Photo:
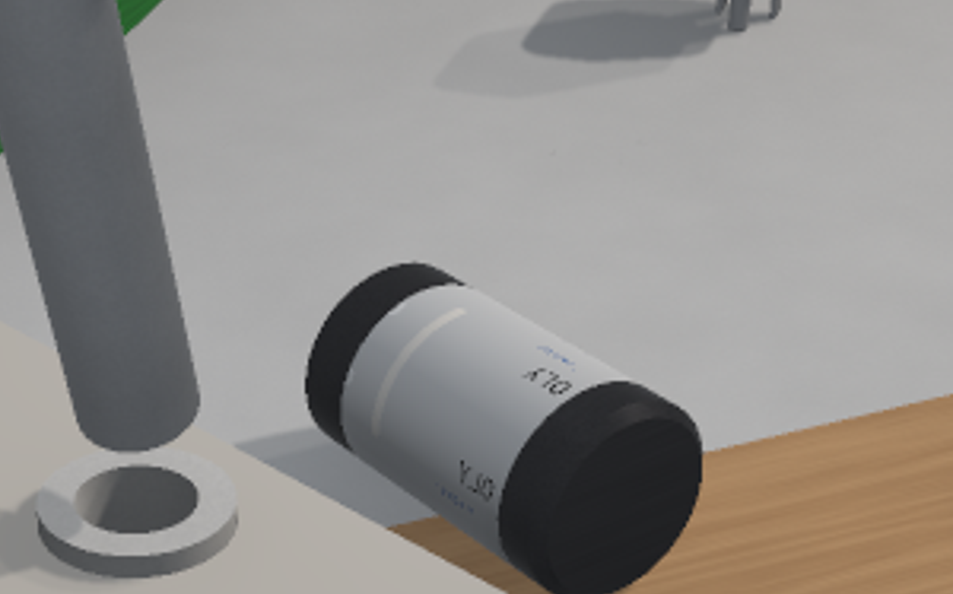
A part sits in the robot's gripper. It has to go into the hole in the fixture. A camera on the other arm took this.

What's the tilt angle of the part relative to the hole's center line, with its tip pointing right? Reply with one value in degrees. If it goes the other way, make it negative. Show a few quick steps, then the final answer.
Tip at (137, 405)
50 mm back along its center line: (70, 126)
If it were straight, that would be at (120, 63)
The difference has a component of 52.7 px left
At about 8.15 px/mm, that's 52.7 / 8.15 = 6.5 mm
Its top leans asin(6.5 / 50) = 7° that way, so its tip points right
=> 7
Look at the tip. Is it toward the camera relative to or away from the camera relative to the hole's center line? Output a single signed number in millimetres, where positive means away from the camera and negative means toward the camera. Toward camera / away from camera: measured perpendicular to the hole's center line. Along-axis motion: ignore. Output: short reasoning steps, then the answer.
Tip at (137, 405), hole at (136, 499)
Gap along the axis ≈ 14.7 mm
Pushed straight in, it lands at (142, 495)
Its miss has a component of 3.1 px away from the camera
Scale that way ≈ 3.93 px/mm
Offset = 3.1 / 3.93 = 0.8 mm
=> 0.8
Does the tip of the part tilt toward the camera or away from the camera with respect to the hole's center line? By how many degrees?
Away, 16 degrees
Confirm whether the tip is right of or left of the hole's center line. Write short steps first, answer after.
Tip at (137, 405), hole at (136, 499)
Gap along the axis ≈ 14.7 mm
Pushed straight in, it lands at (142, 495)
Its miss has a component of 6.3 px right
Scale that way ≈ 7.2 px/mm
Offset = 6.3 / 7.2 = 0.9 mm
=> Right
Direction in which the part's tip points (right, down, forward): [0.23, 0.67, 0.70]
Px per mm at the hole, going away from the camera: 3.9
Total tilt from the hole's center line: 17 degrees
